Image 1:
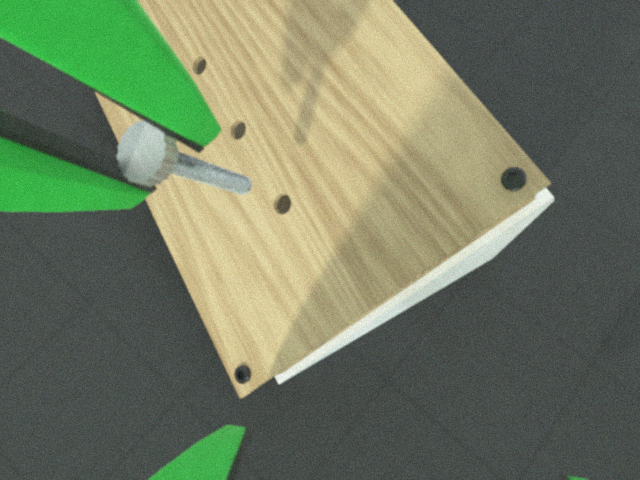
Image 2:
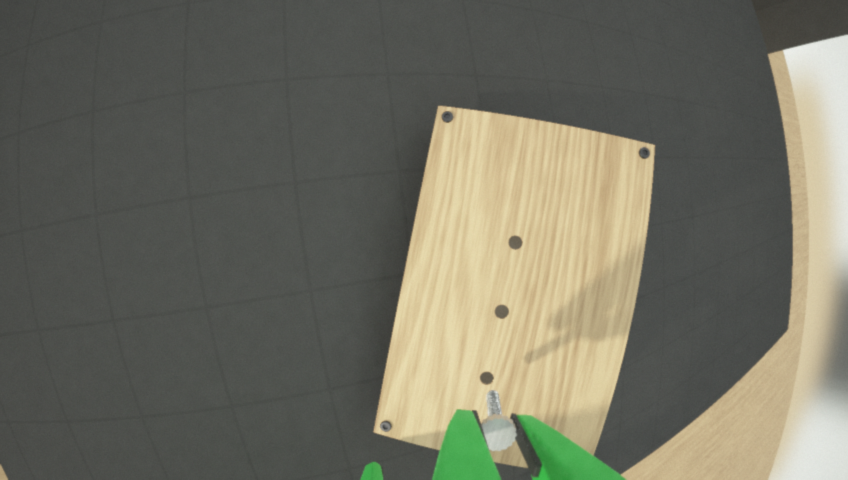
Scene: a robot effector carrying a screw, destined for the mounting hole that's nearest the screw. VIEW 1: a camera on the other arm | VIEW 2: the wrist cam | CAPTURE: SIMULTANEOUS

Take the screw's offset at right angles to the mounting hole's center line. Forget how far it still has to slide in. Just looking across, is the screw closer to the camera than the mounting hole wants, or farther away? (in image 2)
farther away
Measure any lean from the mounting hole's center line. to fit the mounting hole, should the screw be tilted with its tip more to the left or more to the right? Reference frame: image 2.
right
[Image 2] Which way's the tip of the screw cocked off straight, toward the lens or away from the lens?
Toward
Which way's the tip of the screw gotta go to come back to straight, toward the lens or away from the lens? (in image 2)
Away
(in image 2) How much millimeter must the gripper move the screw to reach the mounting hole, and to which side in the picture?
3.1 mm to the left
